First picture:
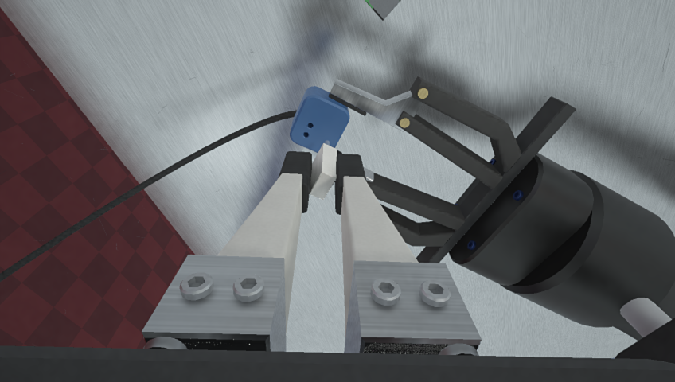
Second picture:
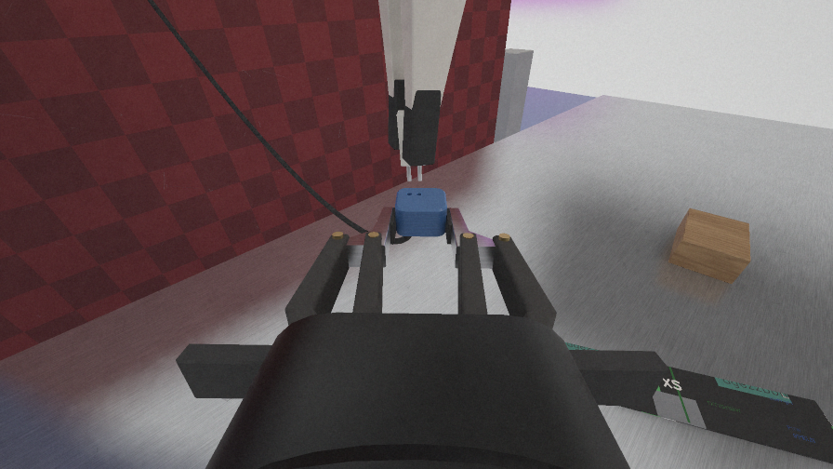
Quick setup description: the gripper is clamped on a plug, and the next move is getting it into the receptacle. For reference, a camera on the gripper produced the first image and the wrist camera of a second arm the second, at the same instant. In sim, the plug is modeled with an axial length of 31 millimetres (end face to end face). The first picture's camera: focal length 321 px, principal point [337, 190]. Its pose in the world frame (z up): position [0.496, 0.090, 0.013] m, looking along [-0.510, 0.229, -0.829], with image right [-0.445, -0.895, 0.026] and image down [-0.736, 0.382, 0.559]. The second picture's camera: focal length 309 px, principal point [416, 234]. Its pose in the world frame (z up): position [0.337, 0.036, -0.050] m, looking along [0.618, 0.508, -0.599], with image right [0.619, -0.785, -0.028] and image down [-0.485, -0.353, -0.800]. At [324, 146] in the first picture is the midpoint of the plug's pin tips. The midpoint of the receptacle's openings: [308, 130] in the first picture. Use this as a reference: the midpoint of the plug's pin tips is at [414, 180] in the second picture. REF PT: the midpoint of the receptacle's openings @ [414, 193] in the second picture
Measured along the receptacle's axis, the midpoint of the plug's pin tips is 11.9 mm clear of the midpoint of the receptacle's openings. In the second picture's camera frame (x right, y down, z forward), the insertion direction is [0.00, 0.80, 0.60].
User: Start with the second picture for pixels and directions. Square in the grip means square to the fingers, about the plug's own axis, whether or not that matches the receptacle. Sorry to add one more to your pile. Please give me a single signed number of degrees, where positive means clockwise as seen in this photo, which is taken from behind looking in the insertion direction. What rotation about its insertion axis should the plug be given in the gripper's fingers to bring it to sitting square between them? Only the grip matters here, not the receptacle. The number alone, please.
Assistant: -25
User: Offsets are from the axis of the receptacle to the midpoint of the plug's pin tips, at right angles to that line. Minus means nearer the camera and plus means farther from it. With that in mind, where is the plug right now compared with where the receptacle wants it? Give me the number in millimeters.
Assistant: -8.2 mm
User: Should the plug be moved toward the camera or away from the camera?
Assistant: away from the camera
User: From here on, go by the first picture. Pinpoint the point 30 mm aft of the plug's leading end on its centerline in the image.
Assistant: [322, 184]
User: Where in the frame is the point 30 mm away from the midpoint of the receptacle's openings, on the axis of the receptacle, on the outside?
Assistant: [304, 159]
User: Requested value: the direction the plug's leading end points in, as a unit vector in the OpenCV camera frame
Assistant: [-0.01, -0.57, 0.82]
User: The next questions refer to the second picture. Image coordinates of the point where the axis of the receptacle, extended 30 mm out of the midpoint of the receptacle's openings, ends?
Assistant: [413, 136]
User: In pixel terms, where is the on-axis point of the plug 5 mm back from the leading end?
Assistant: [414, 170]
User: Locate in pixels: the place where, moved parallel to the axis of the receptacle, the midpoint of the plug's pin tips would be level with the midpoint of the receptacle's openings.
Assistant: [414, 201]
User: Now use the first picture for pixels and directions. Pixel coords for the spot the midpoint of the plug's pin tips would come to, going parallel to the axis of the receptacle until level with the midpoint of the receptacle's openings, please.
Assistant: [324, 136]
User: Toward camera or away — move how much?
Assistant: 2.5 mm toward the camera.
